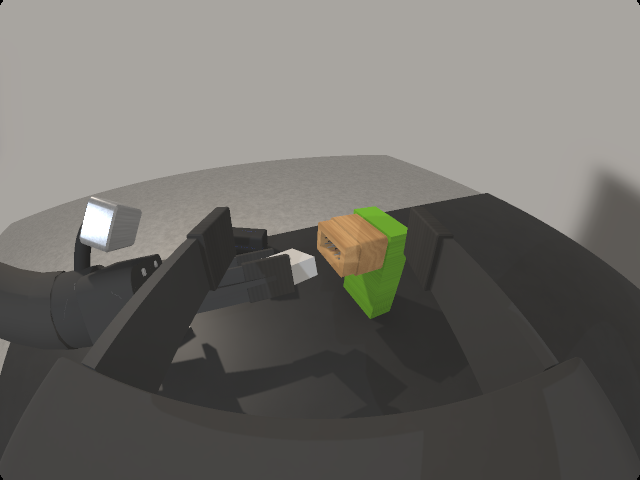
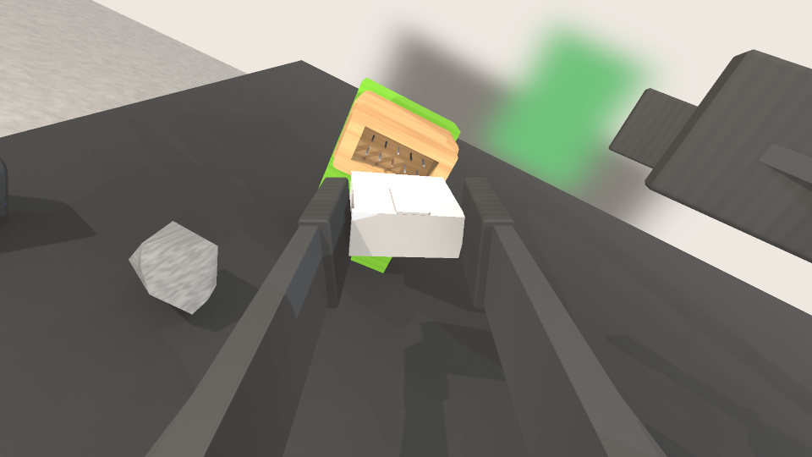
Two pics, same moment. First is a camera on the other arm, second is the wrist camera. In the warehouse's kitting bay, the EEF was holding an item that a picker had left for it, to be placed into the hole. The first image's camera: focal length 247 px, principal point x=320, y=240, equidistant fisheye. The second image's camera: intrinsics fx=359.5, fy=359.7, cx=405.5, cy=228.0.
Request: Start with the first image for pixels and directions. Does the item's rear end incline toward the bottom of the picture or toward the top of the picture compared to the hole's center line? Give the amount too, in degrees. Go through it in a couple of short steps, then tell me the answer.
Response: Leading end at x=304, y=260
10 mm back along its center line: x=293, y=265
If it were straight, that would be at x=292, y=263
The difference has a component of 1.7 px toward the bottom of the picture
At about 1.31 px/mm, that's 1.7 / 1.31 = 1.3 mm
Its rear end leans asin(1.3 / 10) = 7° that way, so its leading end points toward the top of the picture
Answer: 7° down

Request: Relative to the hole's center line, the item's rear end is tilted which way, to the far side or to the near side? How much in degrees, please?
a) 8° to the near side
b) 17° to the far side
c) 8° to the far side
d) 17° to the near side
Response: a

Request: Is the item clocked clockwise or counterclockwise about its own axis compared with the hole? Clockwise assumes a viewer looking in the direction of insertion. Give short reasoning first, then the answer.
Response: Across its leading end, its midline runs from x=302, y=252 to x=306, y=269
Matched to the hole, that would run from x=304, y=253 to x=304, y=268
So it's rolled about 18° counterclockwise
Answer: Counterclockwise

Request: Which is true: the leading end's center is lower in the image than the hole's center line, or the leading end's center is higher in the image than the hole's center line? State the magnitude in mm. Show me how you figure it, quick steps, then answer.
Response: Leading end at x=304, y=260, hole at x=329, y=248
Gap along the axis ≈ 23.3 mm
Pushed straight in, it lands at x=330, y=254
Its miss has a component of 6.3 px toward the bottom of the picture
Scale that way ≈ 1.23 px/mm
Offset = 6.3 / 1.23 = 5.1 mm
Answer: 5.1 mm lower

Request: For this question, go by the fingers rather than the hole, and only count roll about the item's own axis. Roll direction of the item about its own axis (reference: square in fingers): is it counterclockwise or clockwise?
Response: Clockwise

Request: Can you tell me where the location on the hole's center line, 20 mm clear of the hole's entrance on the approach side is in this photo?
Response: x=307, y=253

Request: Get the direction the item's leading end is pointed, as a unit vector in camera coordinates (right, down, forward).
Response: [0.80, -0.29, 0.52]

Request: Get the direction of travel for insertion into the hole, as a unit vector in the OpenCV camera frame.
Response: [0.90, -0.18, 0.40]

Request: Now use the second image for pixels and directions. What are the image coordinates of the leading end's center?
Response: x=395, y=192

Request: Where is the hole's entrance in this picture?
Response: x=395, y=161

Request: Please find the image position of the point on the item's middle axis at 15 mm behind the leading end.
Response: x=401, y=212

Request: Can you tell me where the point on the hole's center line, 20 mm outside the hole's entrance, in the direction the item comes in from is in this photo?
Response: x=393, y=175

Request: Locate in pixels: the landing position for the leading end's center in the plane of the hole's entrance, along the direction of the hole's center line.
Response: x=396, y=172

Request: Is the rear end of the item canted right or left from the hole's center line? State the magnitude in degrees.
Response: 10° right

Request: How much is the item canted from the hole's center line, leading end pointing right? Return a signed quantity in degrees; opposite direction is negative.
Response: -10
